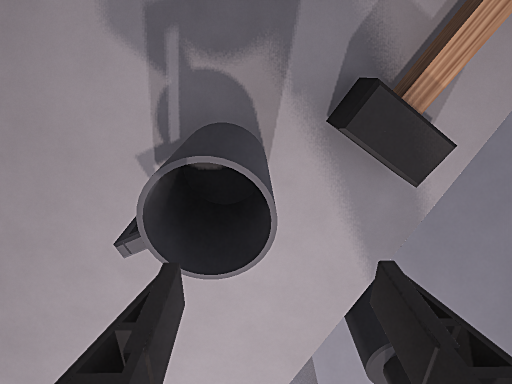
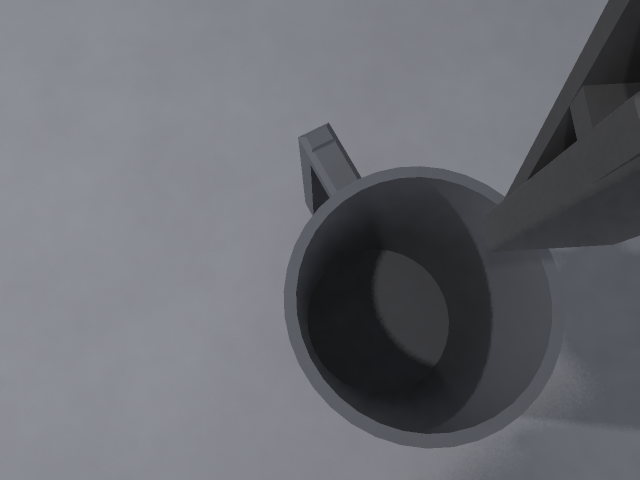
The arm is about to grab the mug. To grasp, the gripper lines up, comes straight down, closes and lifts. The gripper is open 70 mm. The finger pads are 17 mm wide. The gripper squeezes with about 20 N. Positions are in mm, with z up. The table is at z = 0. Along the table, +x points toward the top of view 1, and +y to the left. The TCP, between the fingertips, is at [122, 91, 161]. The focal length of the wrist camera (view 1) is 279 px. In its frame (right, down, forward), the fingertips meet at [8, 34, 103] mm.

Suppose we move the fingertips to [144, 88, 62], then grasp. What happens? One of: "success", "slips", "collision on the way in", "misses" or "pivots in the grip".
collision on the way in
